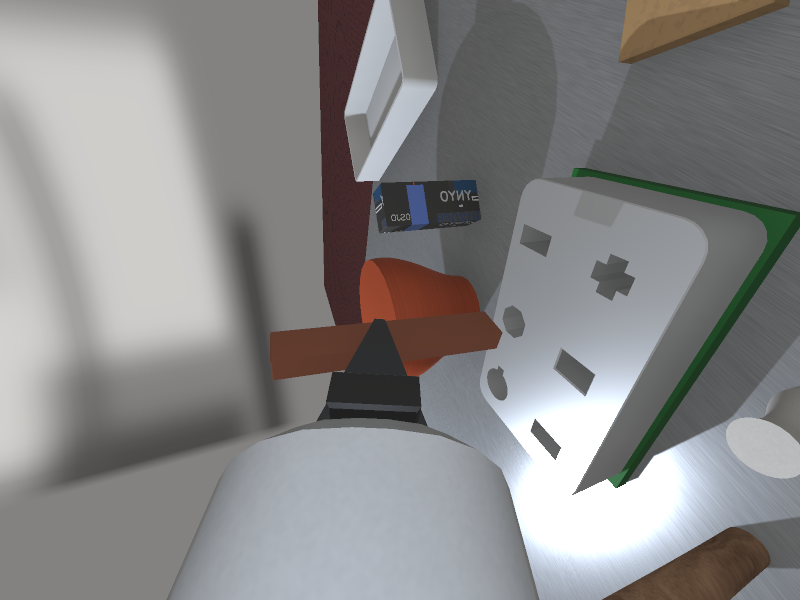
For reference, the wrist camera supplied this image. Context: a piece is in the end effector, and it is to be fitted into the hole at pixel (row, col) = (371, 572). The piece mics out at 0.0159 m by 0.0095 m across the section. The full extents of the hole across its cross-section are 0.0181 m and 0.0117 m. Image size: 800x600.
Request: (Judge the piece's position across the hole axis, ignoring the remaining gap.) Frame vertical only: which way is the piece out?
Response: Toward the top

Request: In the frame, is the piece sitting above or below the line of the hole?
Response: Above

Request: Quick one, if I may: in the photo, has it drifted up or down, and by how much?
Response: Up, 27 mm

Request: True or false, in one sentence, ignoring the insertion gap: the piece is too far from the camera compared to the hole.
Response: True, it is too far from the camera.

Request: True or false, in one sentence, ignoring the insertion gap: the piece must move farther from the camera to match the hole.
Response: False, it must not move farther from the camera.

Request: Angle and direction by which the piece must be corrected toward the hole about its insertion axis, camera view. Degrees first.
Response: 5° counterclockwise

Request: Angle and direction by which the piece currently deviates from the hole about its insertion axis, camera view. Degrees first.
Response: 5° clockwise

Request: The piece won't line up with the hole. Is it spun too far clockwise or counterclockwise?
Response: It's spun 5° too far clockwise.

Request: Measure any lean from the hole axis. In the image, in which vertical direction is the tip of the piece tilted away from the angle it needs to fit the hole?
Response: Down

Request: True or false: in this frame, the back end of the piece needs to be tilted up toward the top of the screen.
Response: False
